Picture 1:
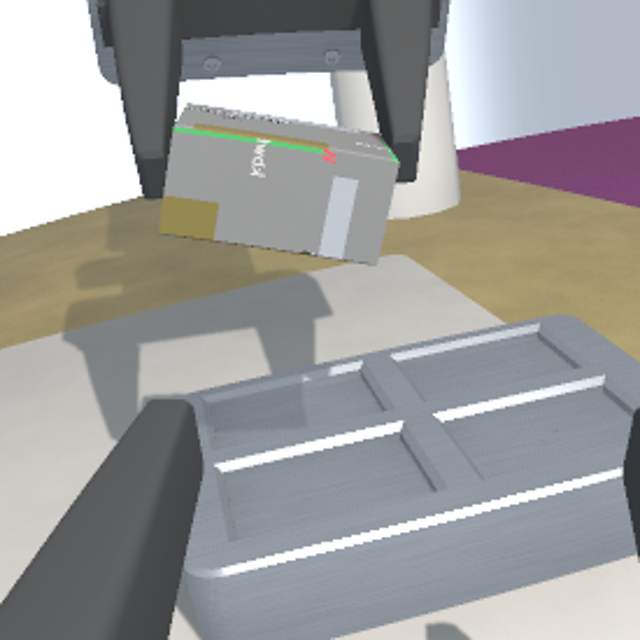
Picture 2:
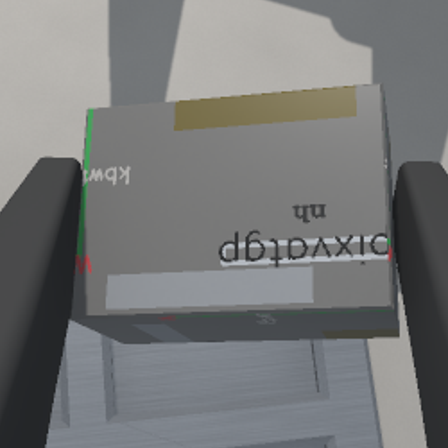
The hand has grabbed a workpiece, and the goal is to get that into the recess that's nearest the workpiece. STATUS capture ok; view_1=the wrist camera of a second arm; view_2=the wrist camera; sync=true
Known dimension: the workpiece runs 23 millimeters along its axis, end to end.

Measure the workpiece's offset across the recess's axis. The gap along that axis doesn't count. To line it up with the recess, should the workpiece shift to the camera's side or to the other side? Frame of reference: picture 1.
the other side

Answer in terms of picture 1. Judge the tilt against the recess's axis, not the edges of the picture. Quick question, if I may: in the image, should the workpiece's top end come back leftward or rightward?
It should come back 19° leftward.

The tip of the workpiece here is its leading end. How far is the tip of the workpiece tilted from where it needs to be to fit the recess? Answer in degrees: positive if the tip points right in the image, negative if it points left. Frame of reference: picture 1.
-19°

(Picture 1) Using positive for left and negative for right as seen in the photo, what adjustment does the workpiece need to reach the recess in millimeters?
-2.9 mm

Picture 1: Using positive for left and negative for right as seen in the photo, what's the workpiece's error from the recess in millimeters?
+2.9 mm
